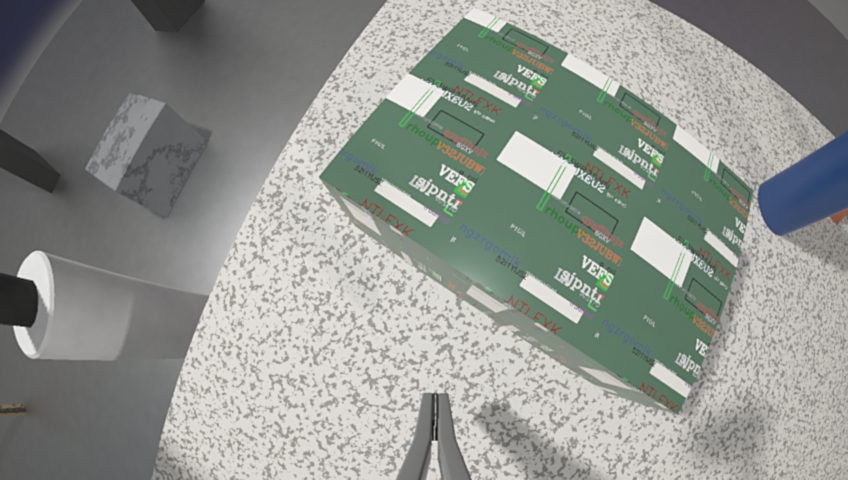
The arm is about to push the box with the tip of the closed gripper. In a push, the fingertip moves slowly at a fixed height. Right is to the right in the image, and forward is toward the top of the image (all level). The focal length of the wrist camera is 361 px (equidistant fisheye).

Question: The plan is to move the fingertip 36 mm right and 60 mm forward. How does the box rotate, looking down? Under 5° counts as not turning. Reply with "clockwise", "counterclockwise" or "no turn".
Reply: no turn

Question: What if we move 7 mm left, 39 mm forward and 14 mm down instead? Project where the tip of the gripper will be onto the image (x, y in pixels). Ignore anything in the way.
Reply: (419, 312)
